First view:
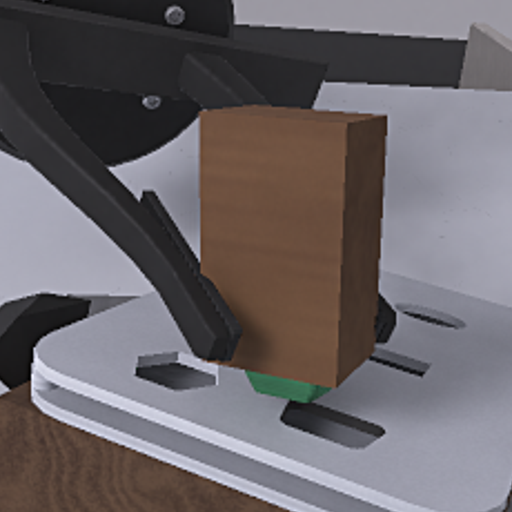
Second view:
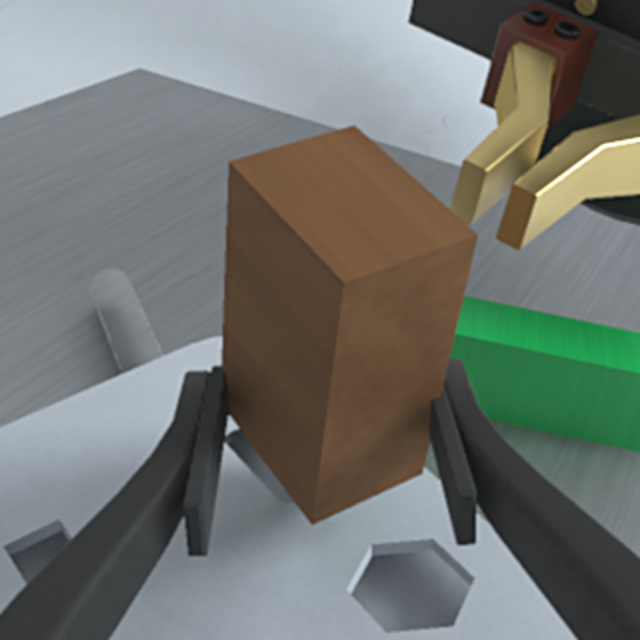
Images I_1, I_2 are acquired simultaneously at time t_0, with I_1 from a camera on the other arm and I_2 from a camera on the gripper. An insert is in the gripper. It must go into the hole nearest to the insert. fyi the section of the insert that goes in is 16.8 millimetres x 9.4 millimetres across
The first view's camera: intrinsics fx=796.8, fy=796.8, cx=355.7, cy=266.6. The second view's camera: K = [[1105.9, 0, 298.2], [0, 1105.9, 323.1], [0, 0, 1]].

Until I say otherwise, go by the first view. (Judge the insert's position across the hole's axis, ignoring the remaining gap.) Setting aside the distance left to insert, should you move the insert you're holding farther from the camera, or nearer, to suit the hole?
Nearer
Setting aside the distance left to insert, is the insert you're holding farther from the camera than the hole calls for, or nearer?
Farther
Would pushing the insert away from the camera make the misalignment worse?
Yes
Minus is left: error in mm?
-8 mm
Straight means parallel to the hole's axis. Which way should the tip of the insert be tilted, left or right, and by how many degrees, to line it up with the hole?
Left, 9.0 degrees
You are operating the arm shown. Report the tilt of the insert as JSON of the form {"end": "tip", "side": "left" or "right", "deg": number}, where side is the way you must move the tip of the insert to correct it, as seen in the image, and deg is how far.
{"end": "tip", "side": "left", "deg": 9.0}
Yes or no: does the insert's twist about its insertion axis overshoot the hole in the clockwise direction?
Yes
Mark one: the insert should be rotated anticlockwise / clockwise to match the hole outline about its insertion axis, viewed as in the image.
anticlockwise
